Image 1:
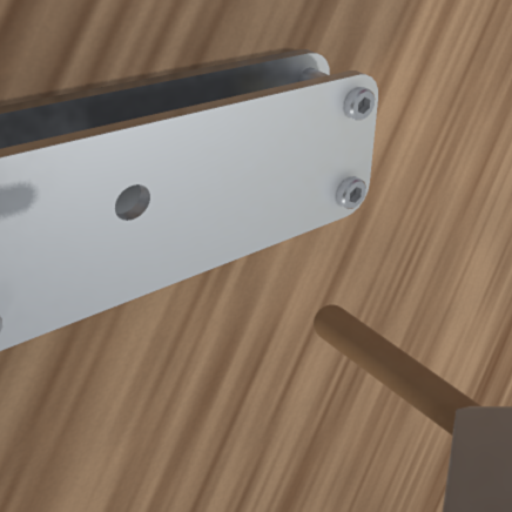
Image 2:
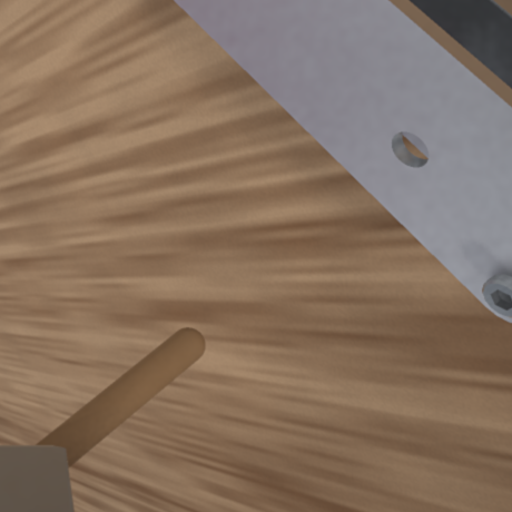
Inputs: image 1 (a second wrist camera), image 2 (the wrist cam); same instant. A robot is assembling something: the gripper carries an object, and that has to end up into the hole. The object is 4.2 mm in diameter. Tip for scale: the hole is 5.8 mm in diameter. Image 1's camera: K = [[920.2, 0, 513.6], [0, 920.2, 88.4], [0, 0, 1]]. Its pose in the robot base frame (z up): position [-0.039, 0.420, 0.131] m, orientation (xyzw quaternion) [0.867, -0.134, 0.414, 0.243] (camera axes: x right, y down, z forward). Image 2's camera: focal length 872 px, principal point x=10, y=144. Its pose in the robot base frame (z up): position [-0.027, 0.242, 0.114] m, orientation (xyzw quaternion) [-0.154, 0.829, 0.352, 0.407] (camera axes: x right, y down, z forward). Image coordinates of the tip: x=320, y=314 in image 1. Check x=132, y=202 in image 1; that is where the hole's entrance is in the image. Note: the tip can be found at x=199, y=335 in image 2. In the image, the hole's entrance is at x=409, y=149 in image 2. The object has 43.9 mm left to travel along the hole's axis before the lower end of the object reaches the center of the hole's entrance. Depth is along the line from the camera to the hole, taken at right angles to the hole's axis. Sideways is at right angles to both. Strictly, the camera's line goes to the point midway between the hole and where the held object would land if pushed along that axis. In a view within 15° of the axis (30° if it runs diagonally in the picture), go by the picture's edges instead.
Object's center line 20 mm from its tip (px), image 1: x=438, y=400
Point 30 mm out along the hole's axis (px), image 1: x=258, y=287
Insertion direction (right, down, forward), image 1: [-0.78, -0.31, 0.54]
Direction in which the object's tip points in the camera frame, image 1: [-0.77, -0.34, 0.54]
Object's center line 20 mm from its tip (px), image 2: x=83, y=430
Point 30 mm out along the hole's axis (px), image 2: x=273, y=255
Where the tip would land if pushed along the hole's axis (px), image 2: x=405, y=171
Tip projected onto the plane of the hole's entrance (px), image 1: x=121, y=183

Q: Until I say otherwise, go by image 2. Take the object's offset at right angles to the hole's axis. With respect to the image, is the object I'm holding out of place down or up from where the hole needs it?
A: down

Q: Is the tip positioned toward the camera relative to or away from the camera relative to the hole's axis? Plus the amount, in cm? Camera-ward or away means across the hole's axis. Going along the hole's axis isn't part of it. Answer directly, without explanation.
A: Away, 0.4 cm

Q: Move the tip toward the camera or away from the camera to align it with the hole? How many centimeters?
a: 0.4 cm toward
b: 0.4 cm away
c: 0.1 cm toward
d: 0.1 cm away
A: a

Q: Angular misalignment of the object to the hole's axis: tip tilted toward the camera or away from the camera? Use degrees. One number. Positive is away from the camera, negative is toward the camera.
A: +2

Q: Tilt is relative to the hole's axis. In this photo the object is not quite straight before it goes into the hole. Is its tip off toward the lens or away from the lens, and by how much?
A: Away from the lens, 2°

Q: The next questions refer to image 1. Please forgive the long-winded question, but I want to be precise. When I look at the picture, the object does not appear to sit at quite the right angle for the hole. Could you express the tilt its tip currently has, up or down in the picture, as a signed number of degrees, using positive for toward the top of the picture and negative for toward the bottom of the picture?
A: +2°

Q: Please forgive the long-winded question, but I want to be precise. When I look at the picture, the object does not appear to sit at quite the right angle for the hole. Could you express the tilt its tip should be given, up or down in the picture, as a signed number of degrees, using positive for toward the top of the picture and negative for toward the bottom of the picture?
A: -2°
